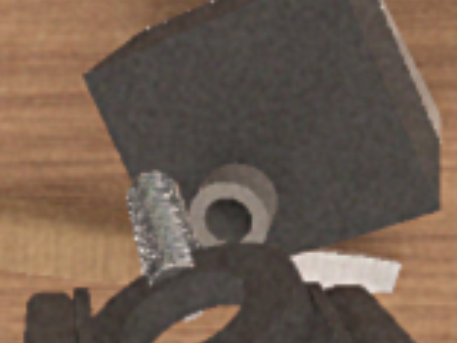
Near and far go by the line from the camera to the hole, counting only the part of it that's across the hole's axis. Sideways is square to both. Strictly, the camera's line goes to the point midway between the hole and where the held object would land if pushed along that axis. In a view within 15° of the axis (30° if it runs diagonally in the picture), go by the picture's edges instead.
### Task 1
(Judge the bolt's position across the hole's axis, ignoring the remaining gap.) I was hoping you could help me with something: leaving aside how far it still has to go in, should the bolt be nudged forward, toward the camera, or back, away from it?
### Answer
back
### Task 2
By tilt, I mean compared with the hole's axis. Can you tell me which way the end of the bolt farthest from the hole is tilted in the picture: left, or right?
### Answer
Right
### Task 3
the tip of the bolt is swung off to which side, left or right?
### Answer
left
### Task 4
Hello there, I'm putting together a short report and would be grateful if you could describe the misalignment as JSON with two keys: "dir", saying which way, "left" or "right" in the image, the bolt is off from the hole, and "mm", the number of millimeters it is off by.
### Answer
{"dir": "left", "mm": 12}
